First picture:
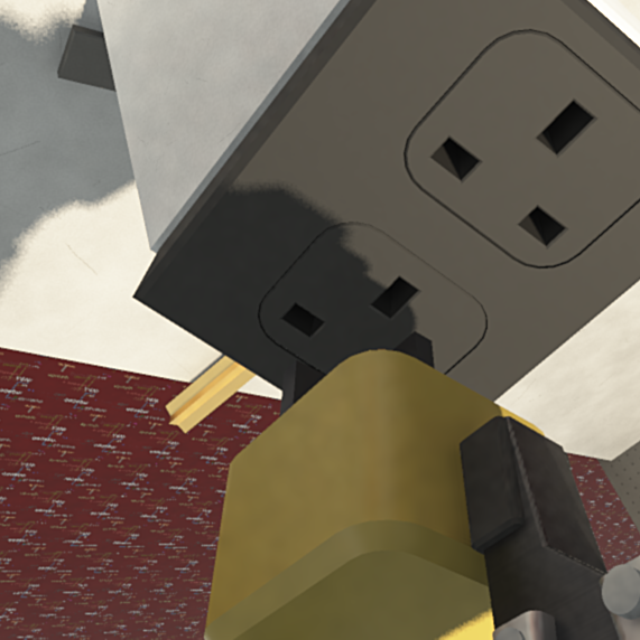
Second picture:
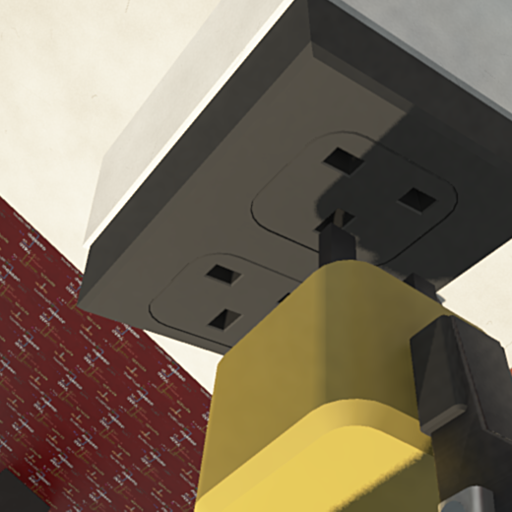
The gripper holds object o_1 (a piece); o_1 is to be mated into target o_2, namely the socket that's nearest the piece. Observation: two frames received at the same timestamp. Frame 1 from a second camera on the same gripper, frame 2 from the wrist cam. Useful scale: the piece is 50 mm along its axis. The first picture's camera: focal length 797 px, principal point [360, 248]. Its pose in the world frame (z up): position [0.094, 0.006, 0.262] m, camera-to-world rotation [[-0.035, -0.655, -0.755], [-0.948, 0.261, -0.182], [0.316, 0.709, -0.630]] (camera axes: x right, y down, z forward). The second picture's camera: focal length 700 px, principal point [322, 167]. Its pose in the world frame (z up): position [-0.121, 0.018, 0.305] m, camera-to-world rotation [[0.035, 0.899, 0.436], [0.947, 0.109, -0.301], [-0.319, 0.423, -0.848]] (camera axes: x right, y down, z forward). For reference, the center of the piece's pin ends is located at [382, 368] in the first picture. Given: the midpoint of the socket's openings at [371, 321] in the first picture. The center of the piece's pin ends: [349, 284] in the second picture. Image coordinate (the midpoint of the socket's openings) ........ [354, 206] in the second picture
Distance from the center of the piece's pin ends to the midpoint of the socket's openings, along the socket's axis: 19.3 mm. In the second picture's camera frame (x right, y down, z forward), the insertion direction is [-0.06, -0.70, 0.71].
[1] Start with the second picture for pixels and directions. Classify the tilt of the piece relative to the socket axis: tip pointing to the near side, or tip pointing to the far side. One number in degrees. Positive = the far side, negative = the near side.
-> 9
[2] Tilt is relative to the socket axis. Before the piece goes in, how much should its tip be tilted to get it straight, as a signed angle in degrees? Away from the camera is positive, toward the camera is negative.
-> -9°
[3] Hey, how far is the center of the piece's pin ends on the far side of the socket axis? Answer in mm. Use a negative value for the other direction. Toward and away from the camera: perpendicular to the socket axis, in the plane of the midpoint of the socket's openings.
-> 3.0
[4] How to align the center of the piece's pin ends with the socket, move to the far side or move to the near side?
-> near side
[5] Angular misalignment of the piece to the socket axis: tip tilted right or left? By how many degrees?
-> right, 3 degrees
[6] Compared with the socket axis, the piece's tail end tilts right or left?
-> left
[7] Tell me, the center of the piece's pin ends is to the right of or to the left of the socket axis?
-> left
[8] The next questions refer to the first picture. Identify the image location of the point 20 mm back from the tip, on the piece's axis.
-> [385, 458]
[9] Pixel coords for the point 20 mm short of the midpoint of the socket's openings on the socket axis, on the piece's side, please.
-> [366, 383]
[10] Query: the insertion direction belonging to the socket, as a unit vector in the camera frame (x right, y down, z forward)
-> [0.07, -0.50, 0.86]
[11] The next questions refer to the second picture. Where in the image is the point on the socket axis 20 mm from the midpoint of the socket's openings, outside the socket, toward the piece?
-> [364, 276]
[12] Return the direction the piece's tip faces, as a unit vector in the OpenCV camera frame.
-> [0.00, -0.58, 0.81]
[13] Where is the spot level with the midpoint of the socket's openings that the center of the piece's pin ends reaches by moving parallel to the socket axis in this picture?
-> [341, 216]
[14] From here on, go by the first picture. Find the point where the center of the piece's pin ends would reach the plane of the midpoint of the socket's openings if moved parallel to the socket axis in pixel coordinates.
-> [386, 308]
